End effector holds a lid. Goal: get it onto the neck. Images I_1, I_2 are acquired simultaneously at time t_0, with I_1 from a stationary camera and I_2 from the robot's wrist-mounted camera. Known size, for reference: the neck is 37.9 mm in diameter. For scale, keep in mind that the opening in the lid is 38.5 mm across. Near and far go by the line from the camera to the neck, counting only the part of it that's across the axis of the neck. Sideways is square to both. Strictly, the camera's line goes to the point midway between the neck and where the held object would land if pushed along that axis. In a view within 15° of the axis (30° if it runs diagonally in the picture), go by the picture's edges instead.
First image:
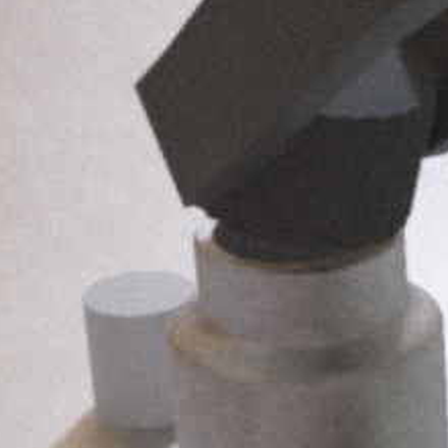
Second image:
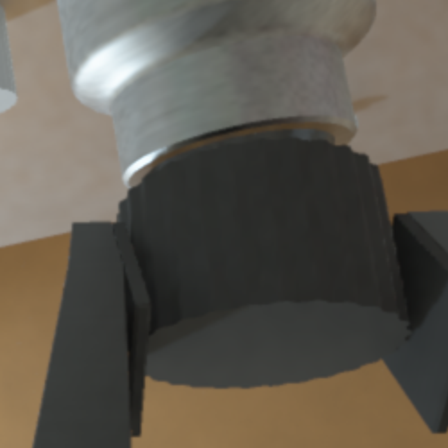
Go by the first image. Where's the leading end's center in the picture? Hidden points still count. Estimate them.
[295, 190]
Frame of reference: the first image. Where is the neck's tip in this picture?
[299, 228]
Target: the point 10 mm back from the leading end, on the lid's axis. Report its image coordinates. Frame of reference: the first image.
[304, 141]
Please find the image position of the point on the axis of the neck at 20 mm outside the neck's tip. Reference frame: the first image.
[291, 124]
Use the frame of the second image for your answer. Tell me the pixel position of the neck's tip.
[236, 162]
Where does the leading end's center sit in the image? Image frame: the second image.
[243, 204]
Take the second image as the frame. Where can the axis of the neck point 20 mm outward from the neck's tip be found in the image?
[257, 277]
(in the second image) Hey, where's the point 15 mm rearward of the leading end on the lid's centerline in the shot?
[254, 286]
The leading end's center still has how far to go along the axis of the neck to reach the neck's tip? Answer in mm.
7.3 mm
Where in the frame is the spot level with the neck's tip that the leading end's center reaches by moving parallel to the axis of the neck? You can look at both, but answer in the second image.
[235, 163]
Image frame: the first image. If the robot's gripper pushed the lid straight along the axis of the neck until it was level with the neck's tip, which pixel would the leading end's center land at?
[298, 228]
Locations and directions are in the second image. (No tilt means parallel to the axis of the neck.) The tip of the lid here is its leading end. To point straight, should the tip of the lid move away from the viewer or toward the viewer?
toward
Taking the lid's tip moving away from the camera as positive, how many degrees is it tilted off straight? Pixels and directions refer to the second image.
14°
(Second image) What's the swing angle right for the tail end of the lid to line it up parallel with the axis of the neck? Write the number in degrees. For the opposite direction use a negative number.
+2
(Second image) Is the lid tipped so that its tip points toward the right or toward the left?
Its tip points toward the right.
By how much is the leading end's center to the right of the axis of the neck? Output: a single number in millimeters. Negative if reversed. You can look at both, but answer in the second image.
-0.1
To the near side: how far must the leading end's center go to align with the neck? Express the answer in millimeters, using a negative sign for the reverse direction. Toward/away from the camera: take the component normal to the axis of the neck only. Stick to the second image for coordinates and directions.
+0.3
